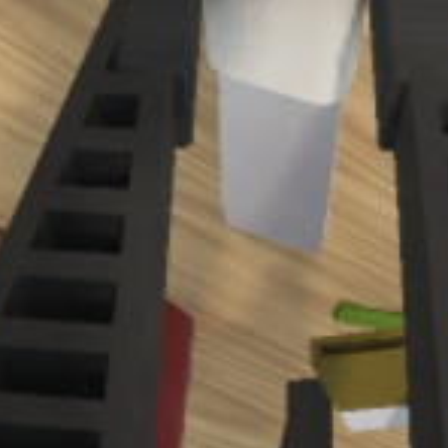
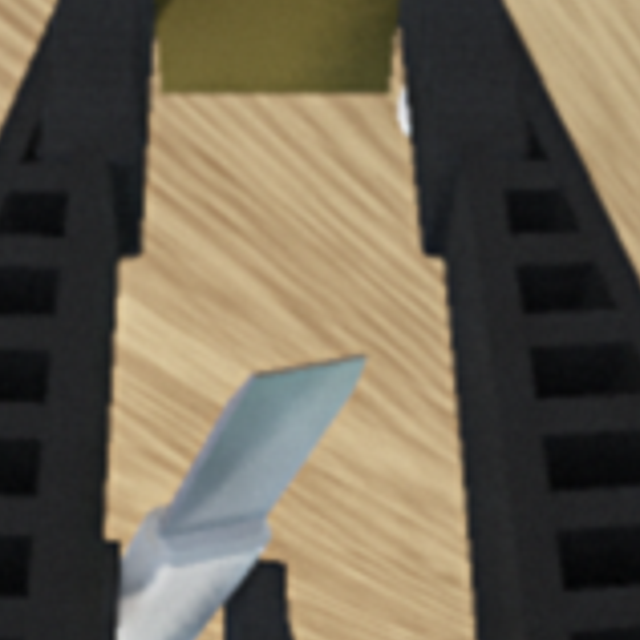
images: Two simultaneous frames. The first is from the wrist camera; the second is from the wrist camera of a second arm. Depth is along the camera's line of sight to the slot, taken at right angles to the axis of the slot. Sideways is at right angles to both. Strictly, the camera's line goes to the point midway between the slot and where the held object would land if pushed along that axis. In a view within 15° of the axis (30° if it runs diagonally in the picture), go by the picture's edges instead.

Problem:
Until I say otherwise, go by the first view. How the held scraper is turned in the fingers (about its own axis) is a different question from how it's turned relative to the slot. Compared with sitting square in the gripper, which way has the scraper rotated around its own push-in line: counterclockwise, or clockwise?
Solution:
It has rotated clockwise, by 21 degrees.
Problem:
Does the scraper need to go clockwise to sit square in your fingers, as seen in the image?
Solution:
No
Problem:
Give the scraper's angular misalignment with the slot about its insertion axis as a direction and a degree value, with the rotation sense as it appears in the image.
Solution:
clockwise 21 deg
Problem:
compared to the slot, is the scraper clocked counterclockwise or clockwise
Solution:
clockwise
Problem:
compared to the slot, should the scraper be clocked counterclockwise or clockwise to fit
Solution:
counterclockwise
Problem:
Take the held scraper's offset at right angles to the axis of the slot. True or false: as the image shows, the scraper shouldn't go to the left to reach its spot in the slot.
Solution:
True
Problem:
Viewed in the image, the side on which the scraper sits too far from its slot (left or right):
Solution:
Left
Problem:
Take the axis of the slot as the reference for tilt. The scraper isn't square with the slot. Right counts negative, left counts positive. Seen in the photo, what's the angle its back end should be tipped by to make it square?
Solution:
15°
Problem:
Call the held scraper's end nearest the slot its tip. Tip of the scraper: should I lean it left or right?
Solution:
Right.
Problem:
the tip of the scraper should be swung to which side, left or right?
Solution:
right
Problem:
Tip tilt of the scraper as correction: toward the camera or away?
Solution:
As correction, the tip should be tilted 8° toward the camera.
